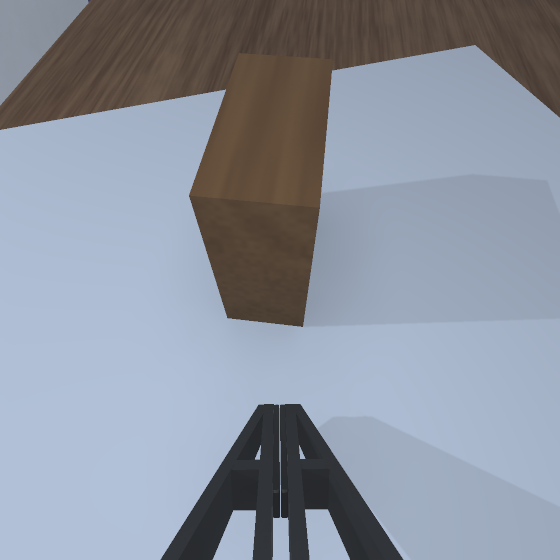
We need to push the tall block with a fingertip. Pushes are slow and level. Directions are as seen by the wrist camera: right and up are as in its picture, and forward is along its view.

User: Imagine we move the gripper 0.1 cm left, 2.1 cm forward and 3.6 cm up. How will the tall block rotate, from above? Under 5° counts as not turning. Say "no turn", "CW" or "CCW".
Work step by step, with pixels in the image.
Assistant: The push goes from [279, 414] to [276, 296].
In the image, it goes mostly up.
The center of mass is at [274, 203]. Projected to the push's height, it's at [274, 237].
The push's line passes through the center of mass.
Pushing up, through the center of mass, slides it with almost no turn.
Answer: no turn

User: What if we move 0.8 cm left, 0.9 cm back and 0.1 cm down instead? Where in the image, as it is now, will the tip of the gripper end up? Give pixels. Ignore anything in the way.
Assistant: [251, 430]
